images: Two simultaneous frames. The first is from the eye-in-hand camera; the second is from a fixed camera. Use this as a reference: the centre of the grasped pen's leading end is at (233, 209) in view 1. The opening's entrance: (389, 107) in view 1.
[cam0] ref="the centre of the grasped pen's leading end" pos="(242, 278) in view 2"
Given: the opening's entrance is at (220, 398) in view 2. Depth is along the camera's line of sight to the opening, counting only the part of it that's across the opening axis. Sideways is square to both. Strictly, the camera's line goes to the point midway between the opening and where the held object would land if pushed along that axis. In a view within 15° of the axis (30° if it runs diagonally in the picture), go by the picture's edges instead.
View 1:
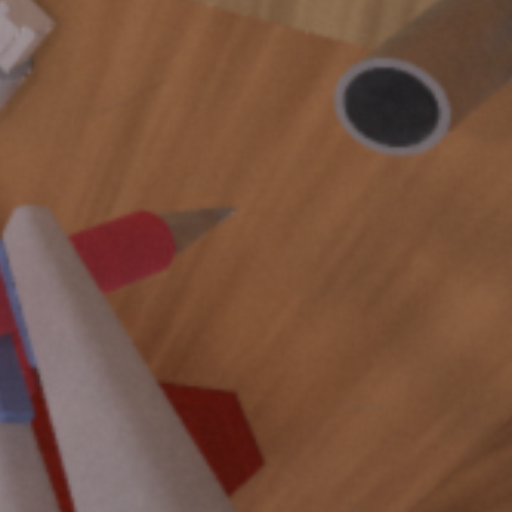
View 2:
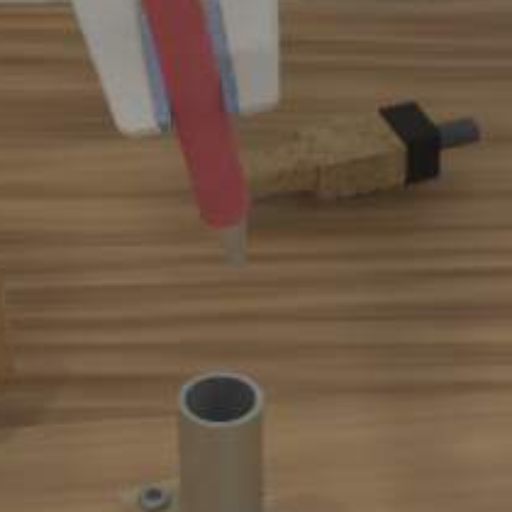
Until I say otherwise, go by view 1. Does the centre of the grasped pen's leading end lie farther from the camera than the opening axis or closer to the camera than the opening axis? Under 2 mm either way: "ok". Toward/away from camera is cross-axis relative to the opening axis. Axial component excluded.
Farther

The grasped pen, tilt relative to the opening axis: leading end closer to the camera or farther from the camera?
Farther

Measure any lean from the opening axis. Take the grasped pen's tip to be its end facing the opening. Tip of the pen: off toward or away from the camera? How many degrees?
Away, 8°

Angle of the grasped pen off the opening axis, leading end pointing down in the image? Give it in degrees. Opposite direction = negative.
12

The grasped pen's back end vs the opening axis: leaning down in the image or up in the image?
Up
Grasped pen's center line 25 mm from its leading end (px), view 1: (105, 257)
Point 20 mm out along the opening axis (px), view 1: (309, 173)
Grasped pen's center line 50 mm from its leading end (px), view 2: (187, 64)
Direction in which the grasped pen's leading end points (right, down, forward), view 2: [0.16, 0.70, 0.70]
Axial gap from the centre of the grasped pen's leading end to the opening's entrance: 30 mm
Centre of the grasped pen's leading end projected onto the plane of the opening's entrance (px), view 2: (243, 411)
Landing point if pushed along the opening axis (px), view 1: (353, 112)

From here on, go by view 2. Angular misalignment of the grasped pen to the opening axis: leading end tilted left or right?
Right
